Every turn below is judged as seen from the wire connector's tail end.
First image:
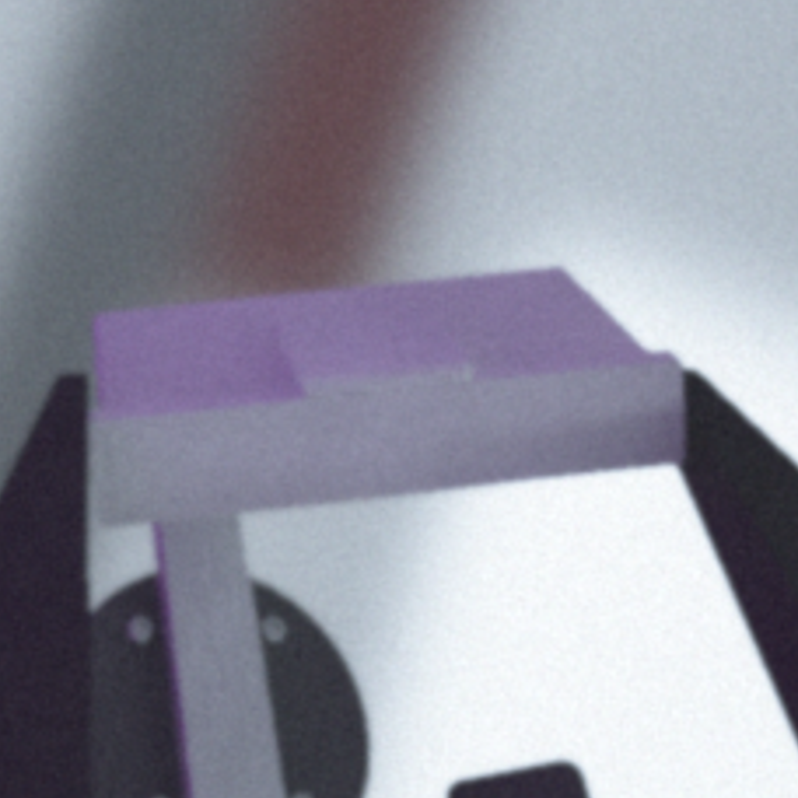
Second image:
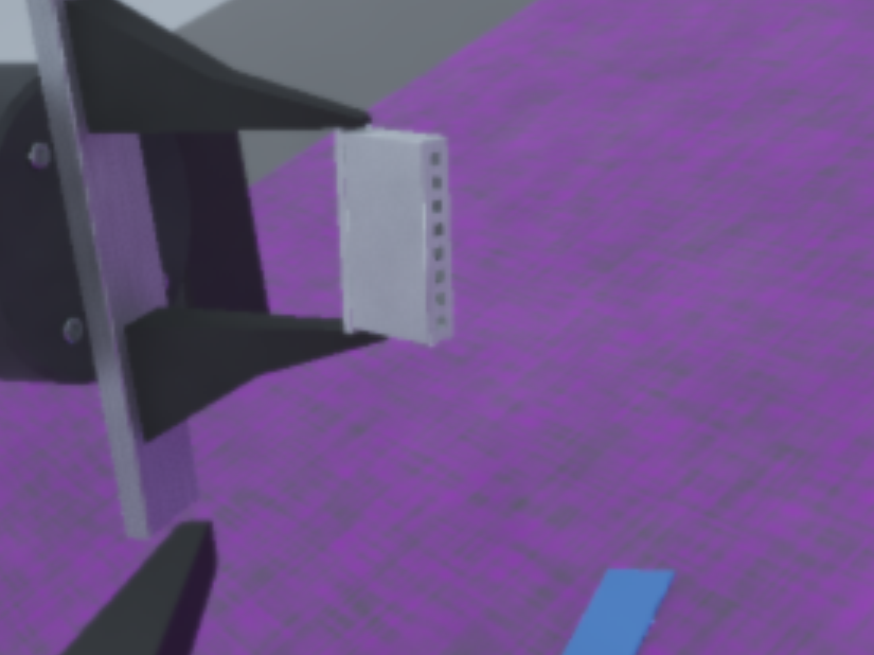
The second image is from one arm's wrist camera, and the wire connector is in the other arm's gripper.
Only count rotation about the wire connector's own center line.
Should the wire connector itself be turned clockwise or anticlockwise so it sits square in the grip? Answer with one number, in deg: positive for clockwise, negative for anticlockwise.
5

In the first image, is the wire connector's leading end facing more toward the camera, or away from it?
away
